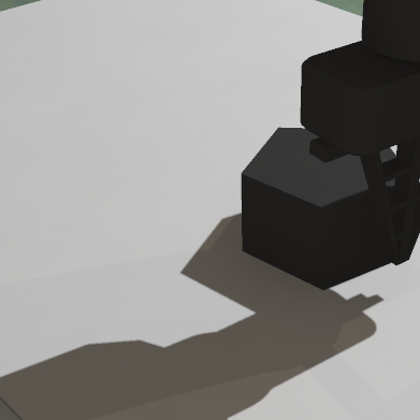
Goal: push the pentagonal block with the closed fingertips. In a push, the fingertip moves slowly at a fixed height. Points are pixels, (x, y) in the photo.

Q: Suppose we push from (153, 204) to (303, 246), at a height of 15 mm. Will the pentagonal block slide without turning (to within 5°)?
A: No
